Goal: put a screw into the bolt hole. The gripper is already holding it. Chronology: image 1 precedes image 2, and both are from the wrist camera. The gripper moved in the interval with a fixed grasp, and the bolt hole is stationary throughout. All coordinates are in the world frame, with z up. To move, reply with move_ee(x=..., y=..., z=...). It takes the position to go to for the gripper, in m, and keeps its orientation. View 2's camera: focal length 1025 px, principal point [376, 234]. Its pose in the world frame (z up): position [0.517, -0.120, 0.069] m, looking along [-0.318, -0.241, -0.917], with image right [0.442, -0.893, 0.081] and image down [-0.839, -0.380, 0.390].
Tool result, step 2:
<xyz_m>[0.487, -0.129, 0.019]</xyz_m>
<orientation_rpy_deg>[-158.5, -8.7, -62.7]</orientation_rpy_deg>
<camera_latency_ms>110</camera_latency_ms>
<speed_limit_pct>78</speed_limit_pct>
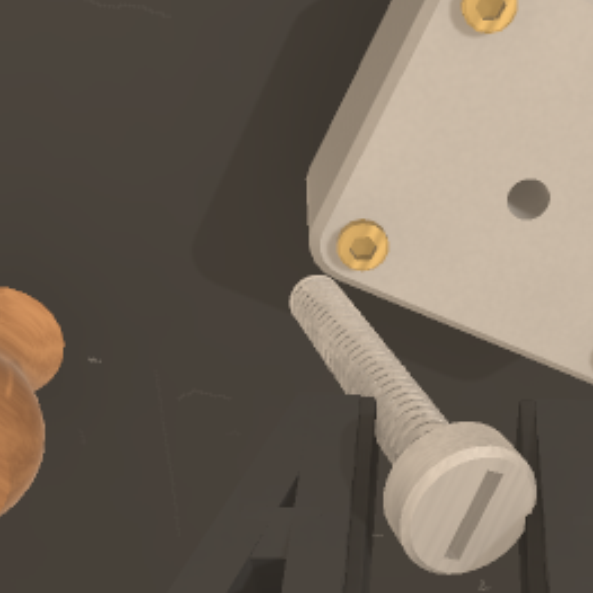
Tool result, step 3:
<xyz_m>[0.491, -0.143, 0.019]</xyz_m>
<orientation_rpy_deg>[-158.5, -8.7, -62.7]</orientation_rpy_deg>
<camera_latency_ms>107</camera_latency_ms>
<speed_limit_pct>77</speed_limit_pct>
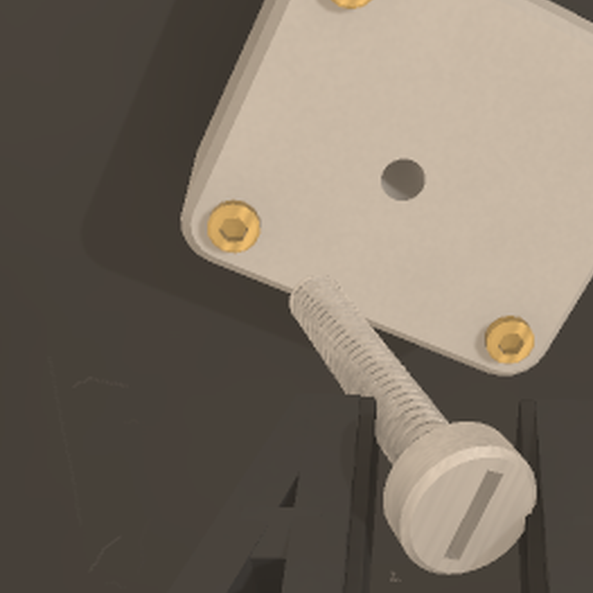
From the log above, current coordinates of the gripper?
[0.491, -0.143, 0.019]
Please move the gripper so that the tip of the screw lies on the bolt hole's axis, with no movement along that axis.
move_ee(x=0.493, y=-0.153, z=0.019)
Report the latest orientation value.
[-158.5, -8.7, -62.7]
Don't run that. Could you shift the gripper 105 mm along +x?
move_ee(x=0.596, y=-0.143, z=0.019)
